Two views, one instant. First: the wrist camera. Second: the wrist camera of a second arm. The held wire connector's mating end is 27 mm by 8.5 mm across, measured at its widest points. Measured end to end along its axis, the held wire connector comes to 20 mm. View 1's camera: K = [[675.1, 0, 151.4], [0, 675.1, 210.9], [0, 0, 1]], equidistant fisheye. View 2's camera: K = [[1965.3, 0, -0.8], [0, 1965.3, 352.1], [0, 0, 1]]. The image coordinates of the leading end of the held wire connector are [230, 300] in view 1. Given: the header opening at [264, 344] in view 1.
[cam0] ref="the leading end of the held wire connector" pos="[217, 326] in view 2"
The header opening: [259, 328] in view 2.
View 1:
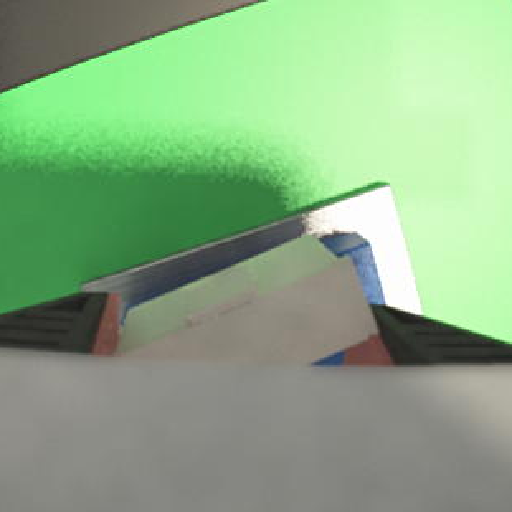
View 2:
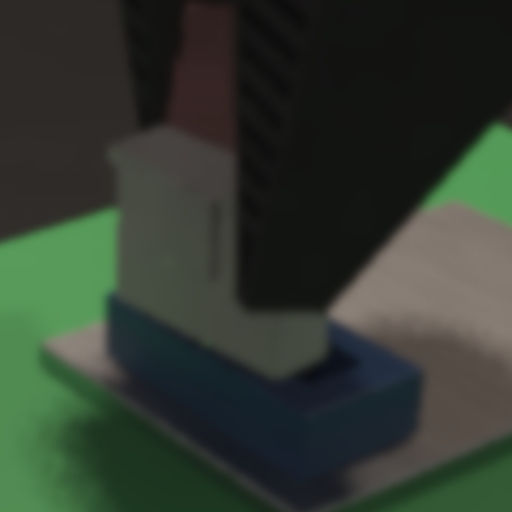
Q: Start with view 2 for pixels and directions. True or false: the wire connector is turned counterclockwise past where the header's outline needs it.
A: True

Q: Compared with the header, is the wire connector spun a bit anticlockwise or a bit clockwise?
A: anticlockwise

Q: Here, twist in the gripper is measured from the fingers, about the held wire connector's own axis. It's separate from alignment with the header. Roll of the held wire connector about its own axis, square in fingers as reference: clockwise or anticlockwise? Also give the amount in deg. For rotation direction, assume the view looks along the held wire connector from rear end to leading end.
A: Anticlockwise, 26.2°

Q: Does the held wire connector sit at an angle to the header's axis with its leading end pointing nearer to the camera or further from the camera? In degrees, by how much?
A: Further, 0.2°

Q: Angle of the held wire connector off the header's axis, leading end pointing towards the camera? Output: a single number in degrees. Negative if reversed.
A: -0.2

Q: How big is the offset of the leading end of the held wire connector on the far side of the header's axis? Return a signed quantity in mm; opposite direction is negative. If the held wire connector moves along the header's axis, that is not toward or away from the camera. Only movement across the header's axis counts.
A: -8.0

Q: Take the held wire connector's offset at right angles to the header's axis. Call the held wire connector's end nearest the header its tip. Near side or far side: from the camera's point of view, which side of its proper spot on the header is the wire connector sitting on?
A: Near side
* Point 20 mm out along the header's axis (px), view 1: [283, 402]
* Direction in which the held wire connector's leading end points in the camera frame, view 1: [0.05, -0.14, 0.99]
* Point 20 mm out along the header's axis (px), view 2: [268, 176]
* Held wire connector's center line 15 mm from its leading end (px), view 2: [221, 210]
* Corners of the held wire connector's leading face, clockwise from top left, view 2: [112, 297], [163, 276], [328, 357], [275, 381]
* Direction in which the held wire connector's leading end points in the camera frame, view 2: [0.02, 0.87, 0.49]
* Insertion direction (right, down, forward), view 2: [0.01, 0.87, 0.49]
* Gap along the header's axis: 4.3 mm
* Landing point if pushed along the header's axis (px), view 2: [215, 358]
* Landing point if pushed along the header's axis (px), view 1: [228, 291]

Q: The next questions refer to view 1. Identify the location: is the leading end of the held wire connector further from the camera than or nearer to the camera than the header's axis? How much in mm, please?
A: Nearer, 9.0 mm

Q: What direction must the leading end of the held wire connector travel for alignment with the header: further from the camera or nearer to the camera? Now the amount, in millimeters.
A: Further, 9.0 mm
